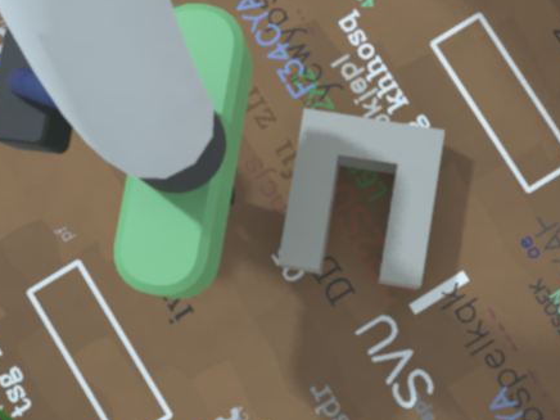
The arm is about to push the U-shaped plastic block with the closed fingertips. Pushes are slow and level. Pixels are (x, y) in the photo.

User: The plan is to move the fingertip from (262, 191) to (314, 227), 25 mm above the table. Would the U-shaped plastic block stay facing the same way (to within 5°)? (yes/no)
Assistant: no
